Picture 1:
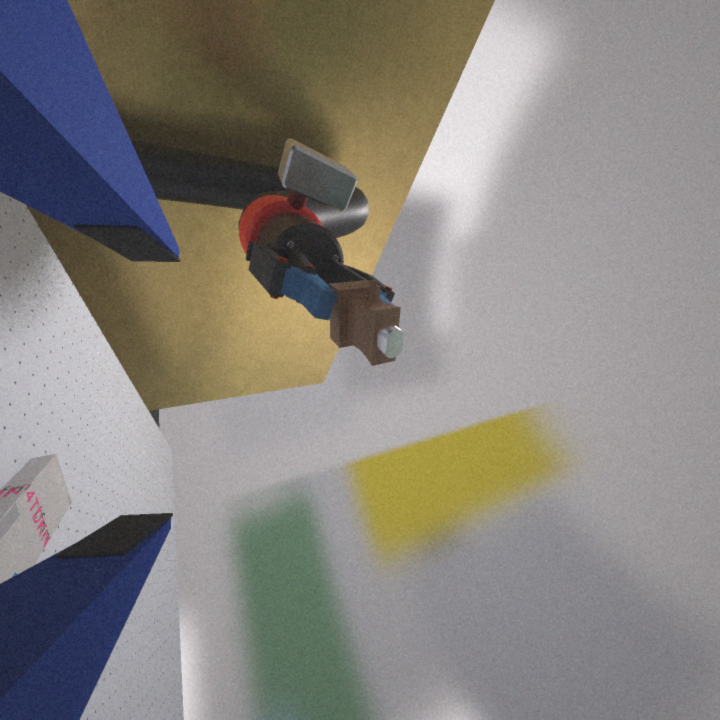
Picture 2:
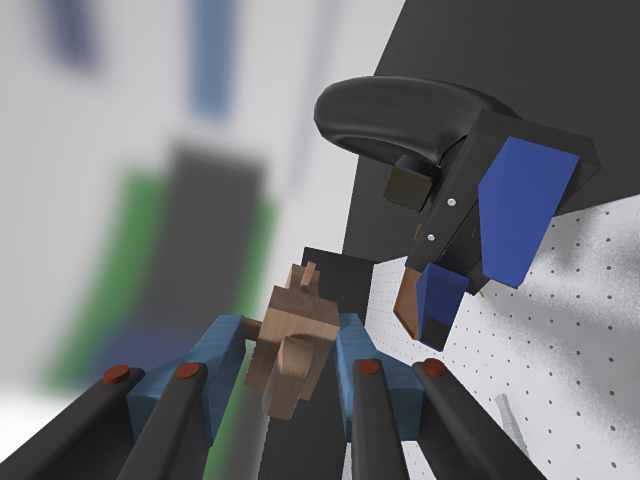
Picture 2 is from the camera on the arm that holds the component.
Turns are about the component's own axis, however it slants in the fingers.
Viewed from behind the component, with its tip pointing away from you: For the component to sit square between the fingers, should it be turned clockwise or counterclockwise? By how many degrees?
18.0° counterclockwise
